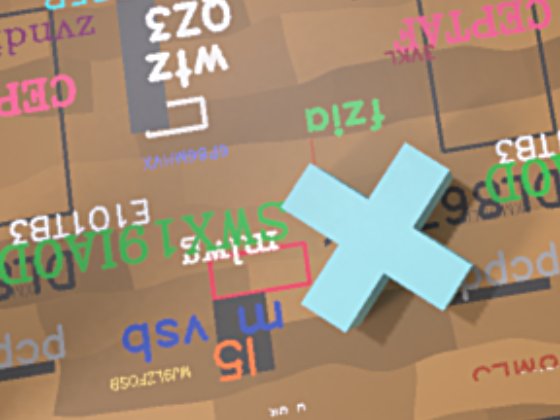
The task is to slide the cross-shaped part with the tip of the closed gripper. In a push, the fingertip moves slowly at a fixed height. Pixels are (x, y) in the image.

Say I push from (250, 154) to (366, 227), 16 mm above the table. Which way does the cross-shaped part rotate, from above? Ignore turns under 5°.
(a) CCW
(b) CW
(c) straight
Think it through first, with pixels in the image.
In the image, it goes mostly right.
The center of mass is at (381, 236).
The push's line passes through the center of mass.
Pushing right, through the center of mass, slides it with almost no turn.
Answer: c
